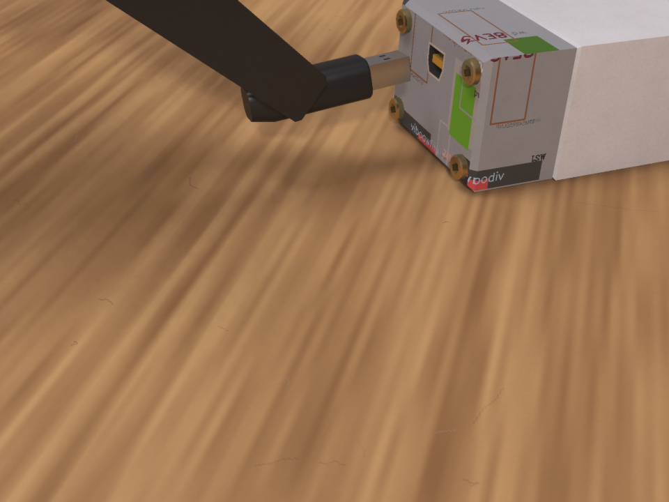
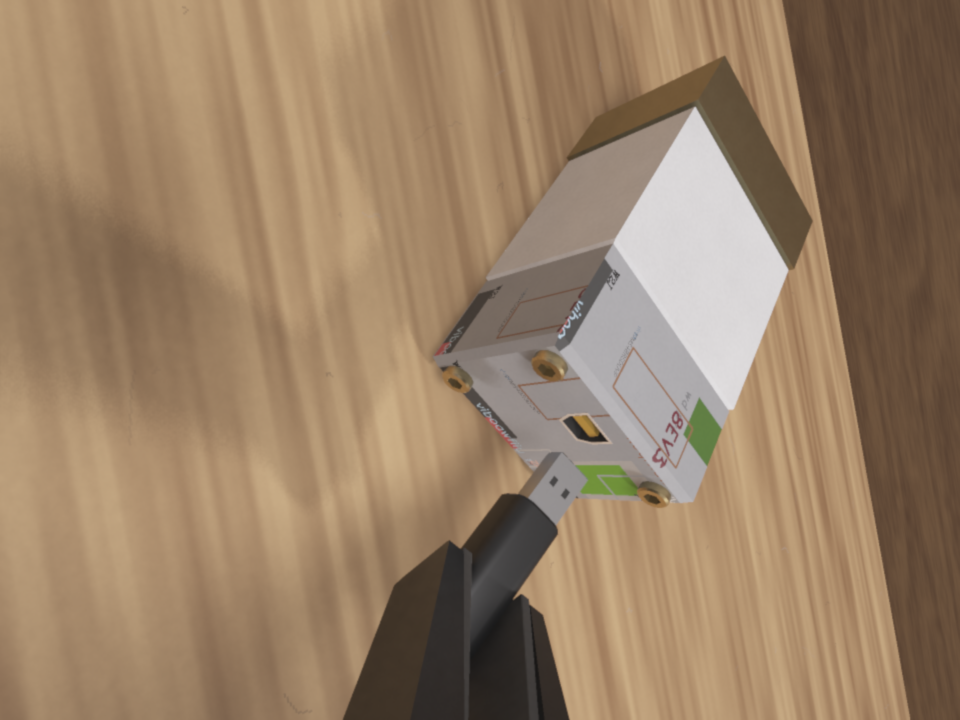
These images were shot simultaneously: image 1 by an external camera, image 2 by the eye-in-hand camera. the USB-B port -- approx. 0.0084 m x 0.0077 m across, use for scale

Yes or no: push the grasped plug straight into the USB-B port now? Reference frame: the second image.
No. Tilt the grasped plug's rear end 8° to the right and 5° toward the viewer, pivoting on its tip. Turn it 9° clockwise, as seen from its rear end. Then push it straight in.
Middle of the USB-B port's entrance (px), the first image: [435, 62]
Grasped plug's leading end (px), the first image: [405, 65]
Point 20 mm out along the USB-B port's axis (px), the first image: [369, 70]
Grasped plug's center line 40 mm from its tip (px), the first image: [266, 99]
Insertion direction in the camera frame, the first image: [0.92, -0.17, 0.34]
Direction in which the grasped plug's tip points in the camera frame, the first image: [0.94, -0.27, 0.22]
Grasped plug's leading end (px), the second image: [564, 465]
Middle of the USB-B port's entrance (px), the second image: [583, 429]
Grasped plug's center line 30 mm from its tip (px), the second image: [474, 589]
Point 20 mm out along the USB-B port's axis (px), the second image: [541, 509]
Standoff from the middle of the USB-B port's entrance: 9.3 mm
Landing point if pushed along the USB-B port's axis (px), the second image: [583, 429]
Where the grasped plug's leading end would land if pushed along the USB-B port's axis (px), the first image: [435, 62]
